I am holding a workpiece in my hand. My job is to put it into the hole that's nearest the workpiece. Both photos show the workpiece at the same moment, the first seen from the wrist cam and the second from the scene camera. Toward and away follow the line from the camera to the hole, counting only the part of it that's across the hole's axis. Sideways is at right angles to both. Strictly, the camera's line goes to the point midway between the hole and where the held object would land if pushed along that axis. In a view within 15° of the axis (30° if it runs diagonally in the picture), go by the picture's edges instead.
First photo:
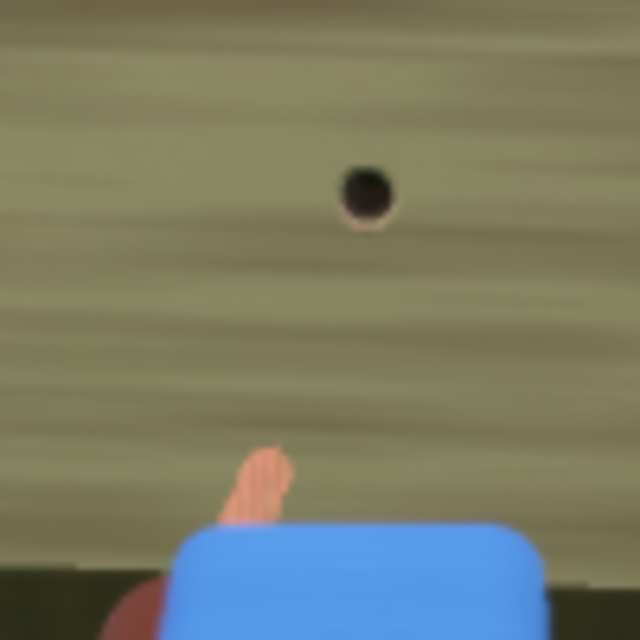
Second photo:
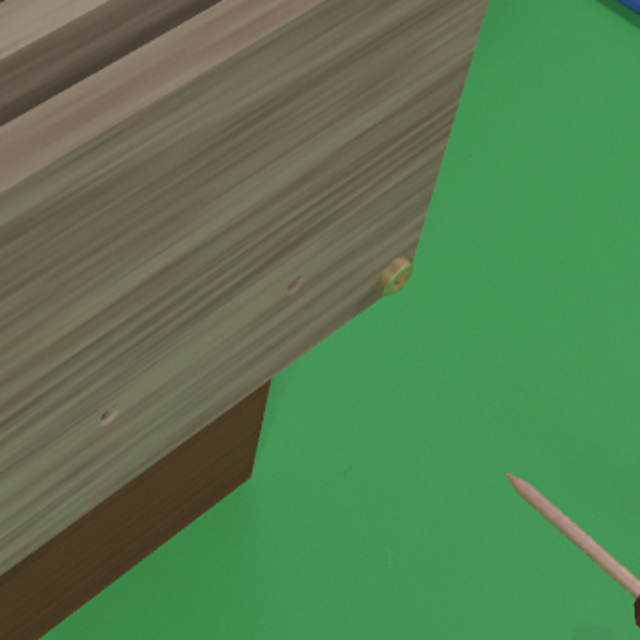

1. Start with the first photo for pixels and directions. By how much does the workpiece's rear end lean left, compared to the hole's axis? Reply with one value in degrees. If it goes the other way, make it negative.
+3

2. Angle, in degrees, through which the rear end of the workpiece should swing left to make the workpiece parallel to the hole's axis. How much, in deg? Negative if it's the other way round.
-3
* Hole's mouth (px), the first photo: [367, 198]
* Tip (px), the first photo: [276, 449]
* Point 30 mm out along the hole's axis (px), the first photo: [324, 384]
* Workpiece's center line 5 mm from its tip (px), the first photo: [260, 488]
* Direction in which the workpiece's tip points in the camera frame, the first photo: [0.08, -0.21, 0.97]
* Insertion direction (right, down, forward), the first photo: [0.04, -0.23, 0.97]
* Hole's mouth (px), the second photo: [295, 285]
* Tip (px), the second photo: [505, 472]
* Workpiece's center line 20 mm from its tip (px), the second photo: [631, 584]
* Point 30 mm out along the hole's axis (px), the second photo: [459, 423]
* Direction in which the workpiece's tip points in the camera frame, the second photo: [-0.61, -0.58, 0.54]
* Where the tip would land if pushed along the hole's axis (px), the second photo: [288, 289]
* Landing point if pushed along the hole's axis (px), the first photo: [341, 196]
